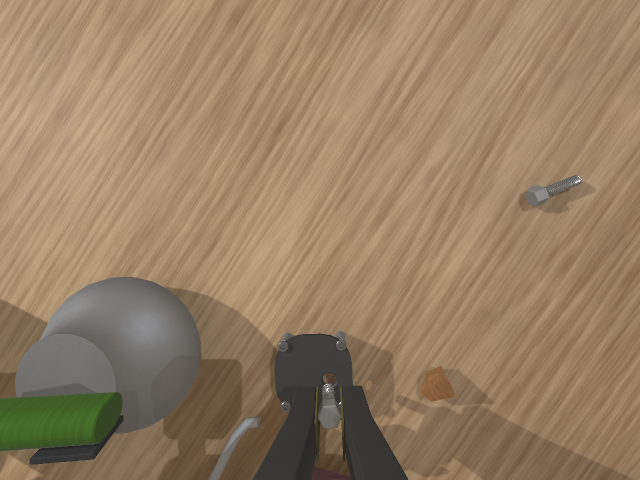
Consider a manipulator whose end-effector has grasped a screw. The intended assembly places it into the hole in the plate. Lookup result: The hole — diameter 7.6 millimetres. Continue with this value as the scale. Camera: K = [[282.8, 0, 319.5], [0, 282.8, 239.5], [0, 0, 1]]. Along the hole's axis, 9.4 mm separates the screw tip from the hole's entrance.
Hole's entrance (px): [329, 380]
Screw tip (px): [328, 388]
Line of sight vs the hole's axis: 27°
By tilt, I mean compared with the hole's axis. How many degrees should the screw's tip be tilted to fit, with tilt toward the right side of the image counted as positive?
2°
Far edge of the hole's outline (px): [329, 387]
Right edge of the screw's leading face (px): [333, 389]
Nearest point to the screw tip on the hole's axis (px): [329, 389]
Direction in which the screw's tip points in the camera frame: [0.00, 0.07, 1.00]
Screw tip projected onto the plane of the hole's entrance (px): [328, 379]
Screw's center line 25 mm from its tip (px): [329, 415]
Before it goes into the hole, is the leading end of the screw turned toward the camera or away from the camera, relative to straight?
away
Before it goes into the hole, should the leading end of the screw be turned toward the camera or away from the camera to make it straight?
toward
